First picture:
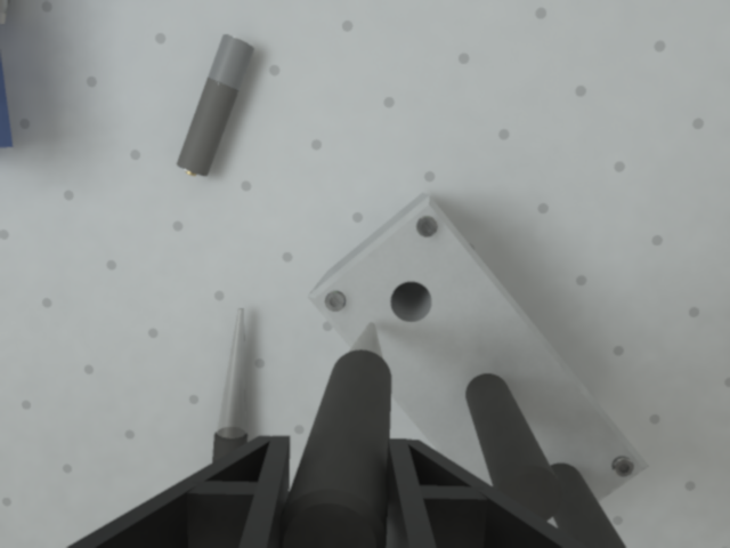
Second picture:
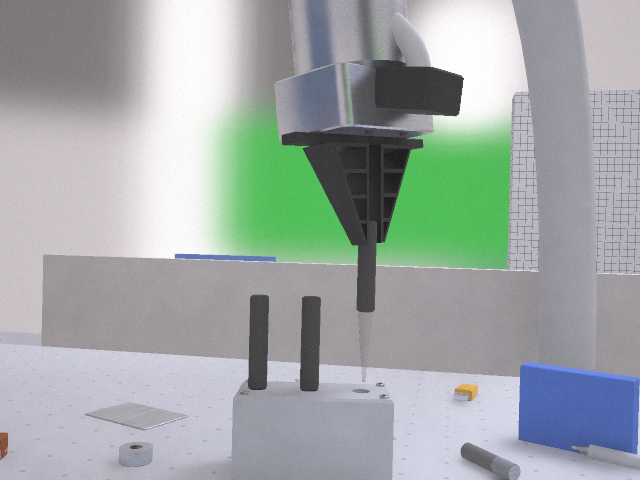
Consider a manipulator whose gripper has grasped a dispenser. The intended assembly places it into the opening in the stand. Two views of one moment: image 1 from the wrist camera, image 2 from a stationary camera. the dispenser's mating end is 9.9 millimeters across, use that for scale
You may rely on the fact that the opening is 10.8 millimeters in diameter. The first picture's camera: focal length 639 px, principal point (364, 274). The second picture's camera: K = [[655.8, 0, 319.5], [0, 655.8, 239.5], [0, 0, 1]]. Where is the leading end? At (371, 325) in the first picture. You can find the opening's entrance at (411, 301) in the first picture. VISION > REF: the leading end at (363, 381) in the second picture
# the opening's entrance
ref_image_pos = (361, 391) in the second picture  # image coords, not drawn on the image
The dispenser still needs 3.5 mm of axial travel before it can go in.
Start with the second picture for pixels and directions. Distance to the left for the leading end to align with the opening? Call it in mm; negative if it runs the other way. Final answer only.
1.5
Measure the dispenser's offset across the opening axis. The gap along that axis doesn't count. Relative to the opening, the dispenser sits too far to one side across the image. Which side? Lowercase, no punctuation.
right
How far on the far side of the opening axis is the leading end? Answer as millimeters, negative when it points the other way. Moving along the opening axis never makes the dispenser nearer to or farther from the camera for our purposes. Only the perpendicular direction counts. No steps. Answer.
11.6
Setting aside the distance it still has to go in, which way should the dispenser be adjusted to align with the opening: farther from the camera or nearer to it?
Nearer
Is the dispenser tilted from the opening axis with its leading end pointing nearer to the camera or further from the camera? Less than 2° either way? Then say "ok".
ok
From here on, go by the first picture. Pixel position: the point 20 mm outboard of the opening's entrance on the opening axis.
(412, 318)
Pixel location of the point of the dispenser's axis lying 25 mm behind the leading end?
(366, 351)
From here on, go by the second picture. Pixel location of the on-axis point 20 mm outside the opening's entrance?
(361, 358)
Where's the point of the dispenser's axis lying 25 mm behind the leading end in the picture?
(364, 341)
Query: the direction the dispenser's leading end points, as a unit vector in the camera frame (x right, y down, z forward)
[-0.03, 1.00, 0.01]
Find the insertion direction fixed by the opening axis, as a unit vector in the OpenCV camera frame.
[-0.03, 1.00, 0.01]
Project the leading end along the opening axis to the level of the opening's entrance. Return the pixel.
(363, 386)
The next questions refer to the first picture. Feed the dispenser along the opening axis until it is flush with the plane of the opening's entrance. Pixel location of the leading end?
(371, 322)
